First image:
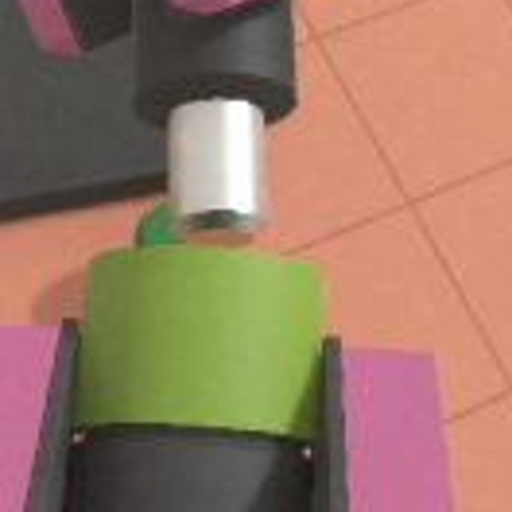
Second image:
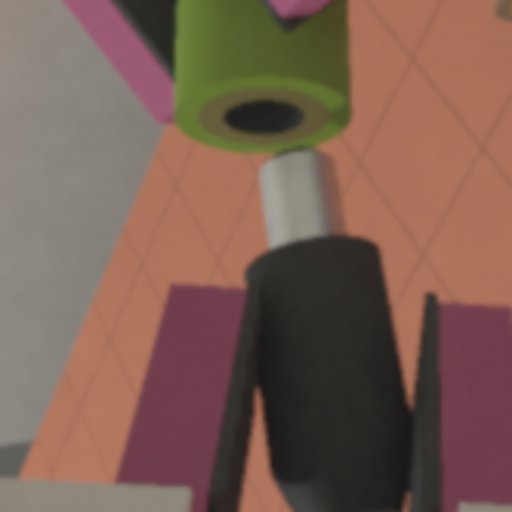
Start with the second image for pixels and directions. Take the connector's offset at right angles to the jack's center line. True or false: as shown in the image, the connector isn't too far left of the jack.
True

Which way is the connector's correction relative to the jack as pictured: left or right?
Left

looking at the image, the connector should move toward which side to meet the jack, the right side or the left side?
the left side

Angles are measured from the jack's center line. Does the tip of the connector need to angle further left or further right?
Further right

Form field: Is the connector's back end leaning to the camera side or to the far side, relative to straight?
The back end leans 2° to the camera side.

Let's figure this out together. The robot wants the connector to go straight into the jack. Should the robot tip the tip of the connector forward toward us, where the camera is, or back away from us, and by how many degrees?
Forward toward us, 2 degrees.

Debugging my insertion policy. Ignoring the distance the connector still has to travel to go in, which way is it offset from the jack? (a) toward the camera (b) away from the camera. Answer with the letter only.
b

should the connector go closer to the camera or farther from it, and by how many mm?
closer to the camera, 3 mm
